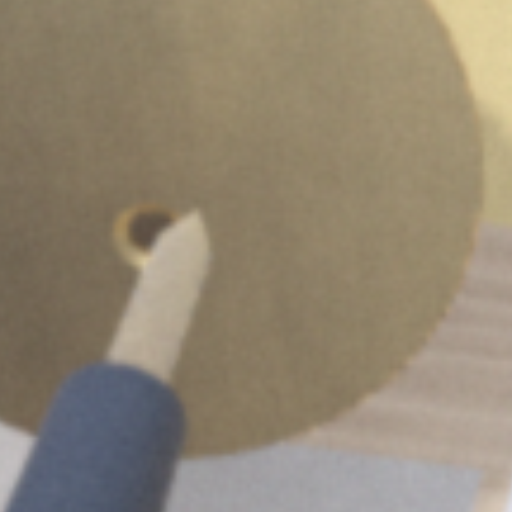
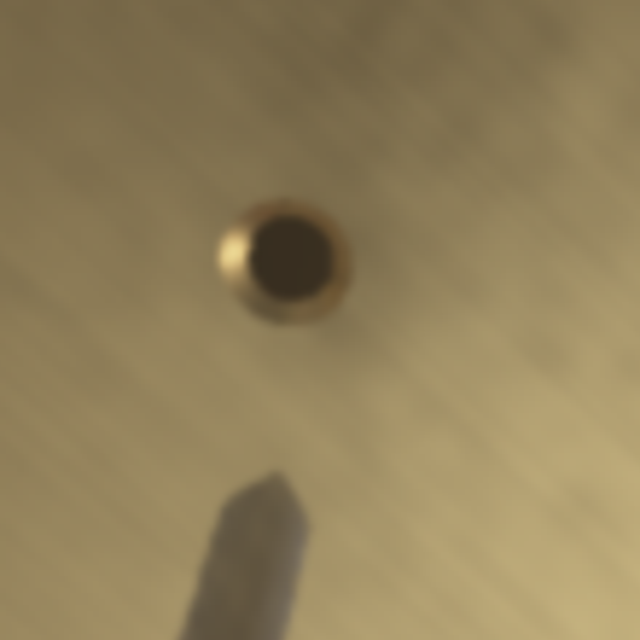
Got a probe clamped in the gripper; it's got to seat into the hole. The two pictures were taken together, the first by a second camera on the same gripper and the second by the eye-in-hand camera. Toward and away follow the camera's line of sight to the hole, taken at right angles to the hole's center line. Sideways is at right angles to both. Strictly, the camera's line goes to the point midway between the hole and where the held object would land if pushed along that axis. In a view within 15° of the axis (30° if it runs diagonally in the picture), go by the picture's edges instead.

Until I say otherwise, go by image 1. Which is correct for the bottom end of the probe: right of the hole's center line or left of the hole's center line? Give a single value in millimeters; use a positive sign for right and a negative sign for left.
3.6
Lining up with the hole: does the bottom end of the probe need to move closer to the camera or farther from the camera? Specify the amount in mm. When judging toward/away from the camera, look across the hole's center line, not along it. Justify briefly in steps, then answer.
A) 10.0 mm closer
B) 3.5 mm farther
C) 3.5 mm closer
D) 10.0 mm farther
Image 1: tip at x=196, y=214, hole at x=151, y=238
Image 2: tip at x=277, y=476, hole at x=287, y=263
Let g be the gap along the axis, d the offset away from image 1's camera, and s the offset to the right in image 1
s ≈ 3.6 mm
In image 1 it looks -3.5 mm out along the axis: 0.53 g + 0.85 d - 0.02 s = -3.5
In image 2 it looks 11.3 mm out along the axis: 0.31 g - 0.56 d + 0.77 s = 11.3
Solving: g = 9.5 mm, d = -10.0 mm
So: D
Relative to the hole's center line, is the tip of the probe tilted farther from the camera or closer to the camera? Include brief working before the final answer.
If it were straight, the probe would be seen about 31° from end-on
It's seen about 28° from end-on
Its back end leans 31 - 28 = 3° closer to the camera, so its tip points farther from the camera
So: Farther
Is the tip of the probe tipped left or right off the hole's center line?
Right
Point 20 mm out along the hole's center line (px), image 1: x=116, y=346
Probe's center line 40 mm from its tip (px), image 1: x=104, y=459
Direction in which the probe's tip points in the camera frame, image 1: [0.11, -0.52, 0.85]
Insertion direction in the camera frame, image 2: [0.01, -0.34, 0.94]
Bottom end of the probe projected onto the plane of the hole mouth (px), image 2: x=301, y=425
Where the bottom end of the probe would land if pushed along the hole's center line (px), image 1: x=209, y=169
